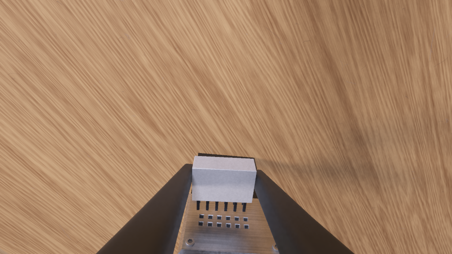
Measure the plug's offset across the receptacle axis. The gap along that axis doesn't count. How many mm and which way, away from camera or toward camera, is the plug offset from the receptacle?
3.9 mm away from the camera.

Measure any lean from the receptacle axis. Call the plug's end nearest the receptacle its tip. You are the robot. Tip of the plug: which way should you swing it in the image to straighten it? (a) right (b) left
b

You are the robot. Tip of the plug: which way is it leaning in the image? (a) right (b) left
a

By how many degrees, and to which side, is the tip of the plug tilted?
2° to the right

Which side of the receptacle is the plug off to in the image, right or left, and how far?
Left, 2.7 mm

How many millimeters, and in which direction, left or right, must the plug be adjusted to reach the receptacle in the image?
2.7 mm, right

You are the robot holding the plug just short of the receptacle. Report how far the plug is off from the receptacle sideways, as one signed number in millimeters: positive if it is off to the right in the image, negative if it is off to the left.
-2.7 mm
